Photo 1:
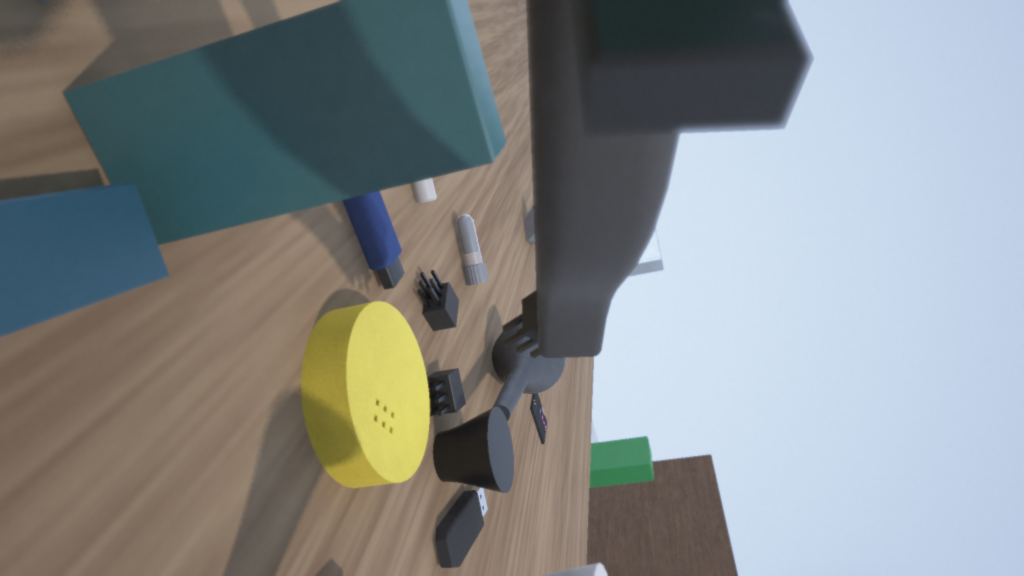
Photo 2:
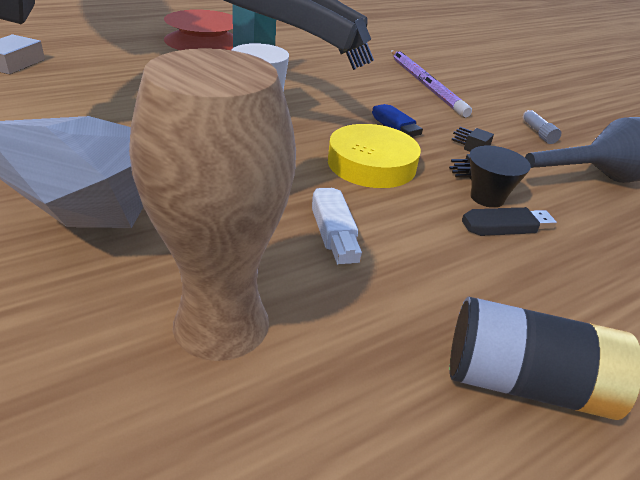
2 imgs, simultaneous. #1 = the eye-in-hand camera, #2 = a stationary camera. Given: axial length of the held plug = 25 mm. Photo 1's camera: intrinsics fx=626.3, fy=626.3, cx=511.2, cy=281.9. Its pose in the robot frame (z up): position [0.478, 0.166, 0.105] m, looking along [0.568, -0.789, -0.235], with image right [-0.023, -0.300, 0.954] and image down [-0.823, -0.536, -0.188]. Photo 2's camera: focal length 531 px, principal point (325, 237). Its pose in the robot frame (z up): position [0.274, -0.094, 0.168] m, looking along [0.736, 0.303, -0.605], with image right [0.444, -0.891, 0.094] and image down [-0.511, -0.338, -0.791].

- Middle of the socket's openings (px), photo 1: (384, 416)
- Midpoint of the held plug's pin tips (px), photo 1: (518, 342)
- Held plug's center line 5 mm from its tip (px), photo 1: (529, 335)
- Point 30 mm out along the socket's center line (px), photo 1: (476, 402)
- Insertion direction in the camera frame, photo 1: [-0.95, 0.19, 0.24]
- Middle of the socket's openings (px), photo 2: (363, 148)
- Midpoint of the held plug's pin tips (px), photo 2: (363, 65)
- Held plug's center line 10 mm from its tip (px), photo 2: (356, 48)
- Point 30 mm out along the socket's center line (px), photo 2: (370, 103)
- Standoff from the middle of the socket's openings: 0.047 m
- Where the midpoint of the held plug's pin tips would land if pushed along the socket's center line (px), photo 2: (353, 137)
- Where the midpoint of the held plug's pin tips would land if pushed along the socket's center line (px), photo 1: (370, 367)
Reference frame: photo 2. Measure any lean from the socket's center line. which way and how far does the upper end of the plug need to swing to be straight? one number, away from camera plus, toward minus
-12°
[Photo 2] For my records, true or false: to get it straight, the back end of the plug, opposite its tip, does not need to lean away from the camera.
True
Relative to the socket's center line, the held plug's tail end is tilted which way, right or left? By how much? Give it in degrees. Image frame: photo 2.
Left, 32°
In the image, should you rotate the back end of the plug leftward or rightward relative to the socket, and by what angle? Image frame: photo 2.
Rightward, 32°
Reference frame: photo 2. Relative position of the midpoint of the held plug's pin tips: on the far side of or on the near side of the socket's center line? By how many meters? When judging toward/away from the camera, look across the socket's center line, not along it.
Far side, 0.014 m
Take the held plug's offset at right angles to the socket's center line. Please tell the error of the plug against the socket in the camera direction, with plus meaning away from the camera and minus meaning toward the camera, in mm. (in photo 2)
+14 mm
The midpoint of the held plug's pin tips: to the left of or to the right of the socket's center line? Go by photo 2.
Left
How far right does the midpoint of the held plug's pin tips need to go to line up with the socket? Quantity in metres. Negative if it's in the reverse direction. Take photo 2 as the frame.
0.007
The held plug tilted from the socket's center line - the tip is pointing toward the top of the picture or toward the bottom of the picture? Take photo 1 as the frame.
Down
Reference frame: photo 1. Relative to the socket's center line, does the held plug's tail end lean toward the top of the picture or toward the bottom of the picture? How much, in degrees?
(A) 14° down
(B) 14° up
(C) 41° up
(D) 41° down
B
